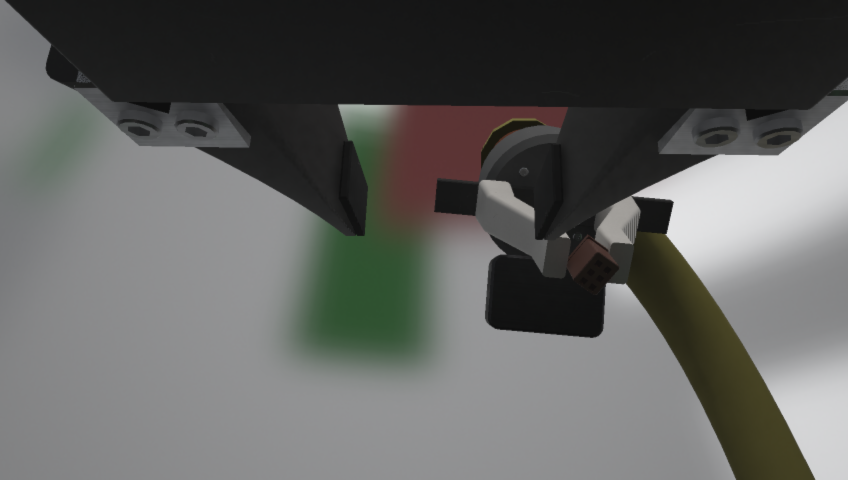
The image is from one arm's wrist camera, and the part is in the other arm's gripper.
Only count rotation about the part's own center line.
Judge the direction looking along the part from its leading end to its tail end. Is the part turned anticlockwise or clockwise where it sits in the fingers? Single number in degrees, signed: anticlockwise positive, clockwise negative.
-30.3

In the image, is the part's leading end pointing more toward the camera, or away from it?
Toward
